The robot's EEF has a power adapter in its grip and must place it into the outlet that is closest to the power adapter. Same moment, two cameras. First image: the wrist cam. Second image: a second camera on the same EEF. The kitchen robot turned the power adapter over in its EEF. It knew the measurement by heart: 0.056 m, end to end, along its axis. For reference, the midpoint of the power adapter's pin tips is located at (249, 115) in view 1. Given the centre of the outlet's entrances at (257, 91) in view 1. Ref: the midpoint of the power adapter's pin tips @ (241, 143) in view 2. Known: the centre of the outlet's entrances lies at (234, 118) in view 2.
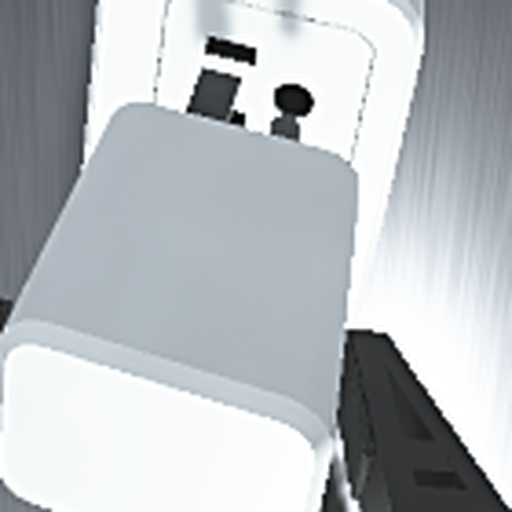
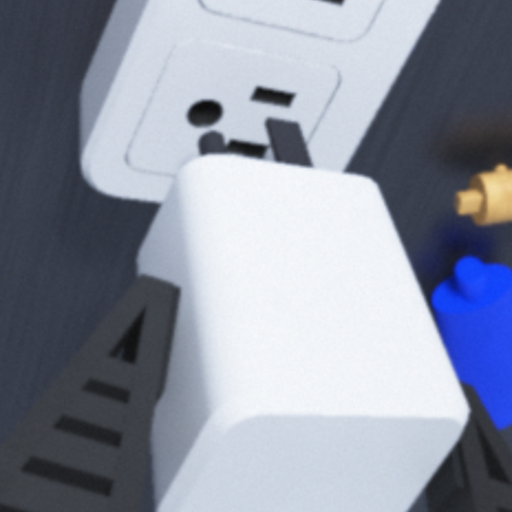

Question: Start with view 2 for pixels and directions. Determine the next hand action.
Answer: It's lined up and straight, so guide it straight in.
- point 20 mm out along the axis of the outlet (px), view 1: (232, 177)
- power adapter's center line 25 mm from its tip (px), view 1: (213, 237)
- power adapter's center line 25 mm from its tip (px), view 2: (269, 262)
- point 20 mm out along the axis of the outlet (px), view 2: (254, 203)
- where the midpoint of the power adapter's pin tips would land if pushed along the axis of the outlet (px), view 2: (235, 119)
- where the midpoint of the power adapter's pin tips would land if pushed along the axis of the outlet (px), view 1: (256, 90)
